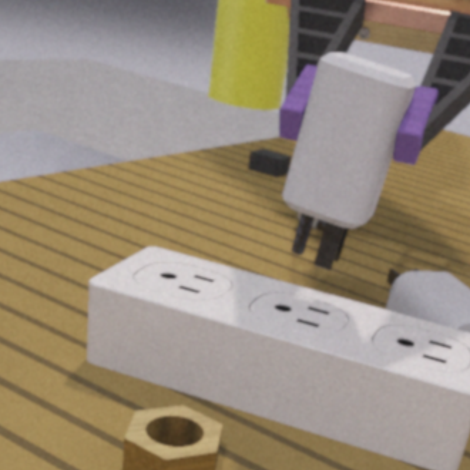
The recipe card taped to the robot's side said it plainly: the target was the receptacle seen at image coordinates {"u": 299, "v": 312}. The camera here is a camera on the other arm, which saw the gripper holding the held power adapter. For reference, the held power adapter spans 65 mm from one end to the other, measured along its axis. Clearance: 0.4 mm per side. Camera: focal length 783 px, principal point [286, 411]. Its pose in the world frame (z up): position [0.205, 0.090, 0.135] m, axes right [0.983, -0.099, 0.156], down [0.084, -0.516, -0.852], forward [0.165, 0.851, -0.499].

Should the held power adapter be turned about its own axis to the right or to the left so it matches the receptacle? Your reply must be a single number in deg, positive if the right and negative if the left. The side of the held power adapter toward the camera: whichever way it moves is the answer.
-3

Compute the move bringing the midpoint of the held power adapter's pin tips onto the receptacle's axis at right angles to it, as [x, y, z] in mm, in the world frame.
[-4.3, -16.1, 0.0]

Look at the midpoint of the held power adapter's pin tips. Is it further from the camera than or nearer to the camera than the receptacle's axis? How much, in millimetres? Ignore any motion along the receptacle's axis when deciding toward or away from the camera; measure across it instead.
16.7 mm further

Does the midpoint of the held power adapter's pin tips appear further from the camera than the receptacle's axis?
Yes

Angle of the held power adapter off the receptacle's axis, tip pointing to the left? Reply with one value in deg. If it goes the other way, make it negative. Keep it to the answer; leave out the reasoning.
7

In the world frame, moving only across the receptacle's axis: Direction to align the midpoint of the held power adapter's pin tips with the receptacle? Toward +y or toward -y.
-y

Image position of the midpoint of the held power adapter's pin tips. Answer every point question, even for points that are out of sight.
[312, 258]

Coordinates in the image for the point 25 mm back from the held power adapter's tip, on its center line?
[333, 189]

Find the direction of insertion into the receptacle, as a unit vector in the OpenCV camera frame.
[-0.16, 0.85, 0.50]

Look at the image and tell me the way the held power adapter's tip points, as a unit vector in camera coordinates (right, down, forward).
[-0.27, 0.84, 0.47]

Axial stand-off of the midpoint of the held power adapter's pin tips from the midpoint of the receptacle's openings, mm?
14.2 mm

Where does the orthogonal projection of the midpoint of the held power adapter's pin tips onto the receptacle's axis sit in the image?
[306, 273]

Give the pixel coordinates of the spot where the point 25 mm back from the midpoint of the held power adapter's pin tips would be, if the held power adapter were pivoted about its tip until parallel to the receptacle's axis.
[325, 187]

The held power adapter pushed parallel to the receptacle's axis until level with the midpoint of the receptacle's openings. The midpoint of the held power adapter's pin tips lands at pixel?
[305, 295]
